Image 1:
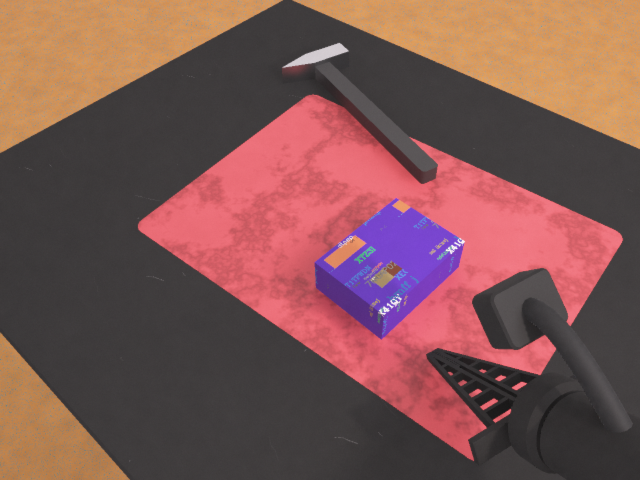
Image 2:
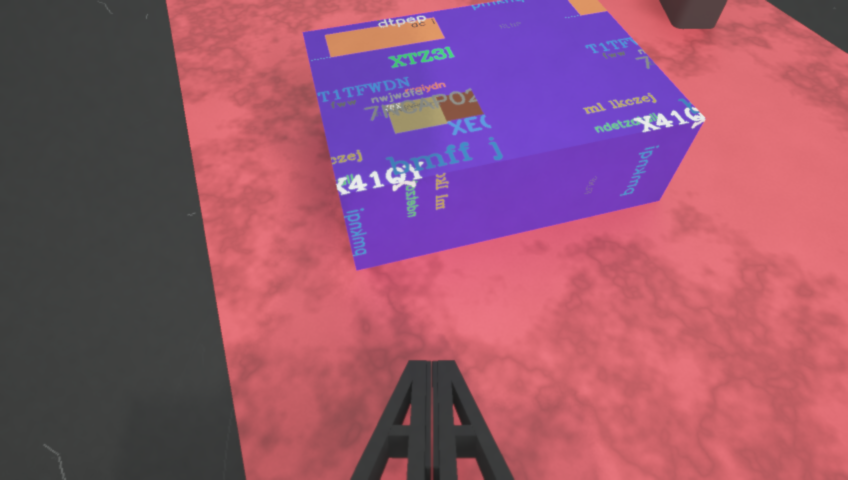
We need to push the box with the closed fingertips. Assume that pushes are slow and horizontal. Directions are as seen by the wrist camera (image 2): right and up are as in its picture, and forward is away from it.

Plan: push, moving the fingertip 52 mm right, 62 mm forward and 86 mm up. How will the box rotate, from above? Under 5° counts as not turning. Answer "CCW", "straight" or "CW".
CCW

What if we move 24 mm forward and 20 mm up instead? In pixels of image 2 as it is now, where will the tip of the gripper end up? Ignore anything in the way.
(430, 285)

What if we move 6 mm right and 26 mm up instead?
(452, 274)
